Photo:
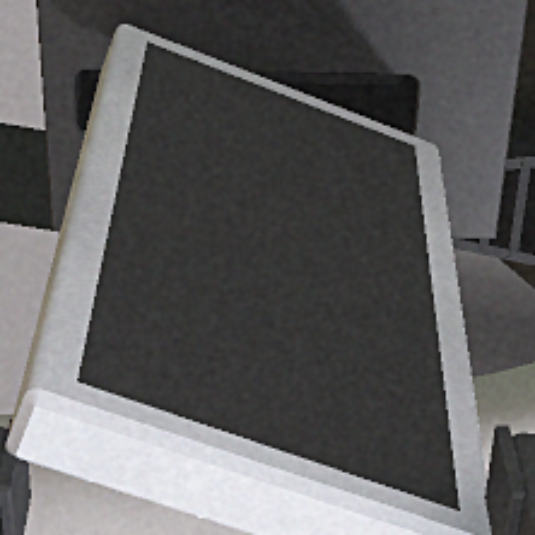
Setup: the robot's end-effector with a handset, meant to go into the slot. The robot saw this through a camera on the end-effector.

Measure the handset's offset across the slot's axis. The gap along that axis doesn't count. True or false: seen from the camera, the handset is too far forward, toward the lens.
True
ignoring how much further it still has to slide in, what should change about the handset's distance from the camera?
make it farther
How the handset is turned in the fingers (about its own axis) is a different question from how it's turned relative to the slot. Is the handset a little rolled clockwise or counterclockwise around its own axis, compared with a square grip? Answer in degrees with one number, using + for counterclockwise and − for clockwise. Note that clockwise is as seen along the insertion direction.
-21
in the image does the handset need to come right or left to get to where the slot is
left
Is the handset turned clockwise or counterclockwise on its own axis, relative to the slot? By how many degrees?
21° clockwise
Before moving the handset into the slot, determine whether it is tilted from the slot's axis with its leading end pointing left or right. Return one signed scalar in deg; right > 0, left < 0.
1
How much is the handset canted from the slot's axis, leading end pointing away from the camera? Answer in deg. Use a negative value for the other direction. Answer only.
-1
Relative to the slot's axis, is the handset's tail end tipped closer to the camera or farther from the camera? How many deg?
1° farther
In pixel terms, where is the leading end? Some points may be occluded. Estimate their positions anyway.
(272, 108)
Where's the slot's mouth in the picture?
(245, 105)
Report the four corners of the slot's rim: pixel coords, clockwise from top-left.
(73, 70), (419, 76), (413, 139), (76, 133)
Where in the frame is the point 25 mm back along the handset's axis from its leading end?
(269, 176)
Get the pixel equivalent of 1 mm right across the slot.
5.5
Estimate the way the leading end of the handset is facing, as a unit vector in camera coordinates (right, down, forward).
[0.04, -0.63, 0.78]
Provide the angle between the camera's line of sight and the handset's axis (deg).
25
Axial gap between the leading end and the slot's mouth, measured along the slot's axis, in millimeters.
7.5 mm
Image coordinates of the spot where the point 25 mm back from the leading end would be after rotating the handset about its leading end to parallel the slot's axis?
(272, 173)
